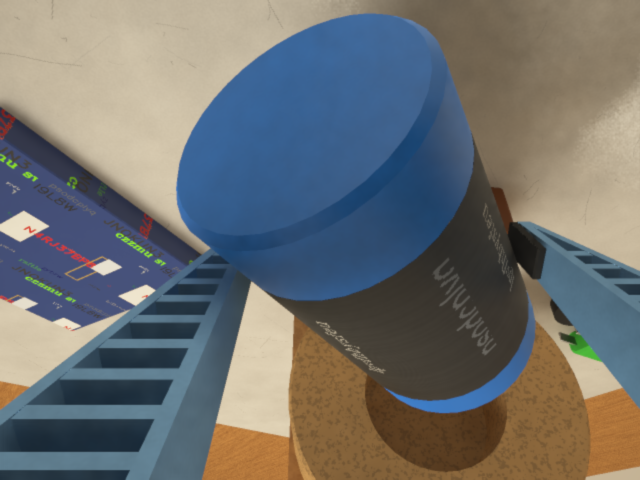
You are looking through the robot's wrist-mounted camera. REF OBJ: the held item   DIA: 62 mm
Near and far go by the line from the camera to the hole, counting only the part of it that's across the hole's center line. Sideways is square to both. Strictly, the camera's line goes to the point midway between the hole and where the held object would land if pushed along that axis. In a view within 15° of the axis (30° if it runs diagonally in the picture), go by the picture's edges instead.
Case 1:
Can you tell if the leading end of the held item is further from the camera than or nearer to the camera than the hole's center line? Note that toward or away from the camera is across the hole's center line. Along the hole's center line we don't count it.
nearer
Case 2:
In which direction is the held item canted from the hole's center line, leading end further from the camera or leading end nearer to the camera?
further
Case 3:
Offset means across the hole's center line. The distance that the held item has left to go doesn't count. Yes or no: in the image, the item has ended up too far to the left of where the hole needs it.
Yes
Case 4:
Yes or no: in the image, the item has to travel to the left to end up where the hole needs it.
No
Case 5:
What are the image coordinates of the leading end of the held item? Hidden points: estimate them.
[444, 327]
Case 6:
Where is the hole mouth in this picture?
[435, 395]
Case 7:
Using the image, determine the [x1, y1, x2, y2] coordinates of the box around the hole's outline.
[365, 332, 506, 470]
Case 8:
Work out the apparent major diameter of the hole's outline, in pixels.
151 px
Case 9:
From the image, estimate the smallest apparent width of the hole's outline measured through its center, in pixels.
129 px
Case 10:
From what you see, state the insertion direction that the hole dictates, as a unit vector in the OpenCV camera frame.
[0.00, 0.61, 0.79]
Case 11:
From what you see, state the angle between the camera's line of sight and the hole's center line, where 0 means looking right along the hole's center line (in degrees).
24°
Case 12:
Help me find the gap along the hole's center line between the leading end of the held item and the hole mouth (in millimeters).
71.0 mm
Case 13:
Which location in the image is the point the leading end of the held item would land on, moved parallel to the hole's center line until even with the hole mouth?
[414, 396]
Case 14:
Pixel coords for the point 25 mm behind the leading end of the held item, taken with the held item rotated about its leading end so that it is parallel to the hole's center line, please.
[460, 292]
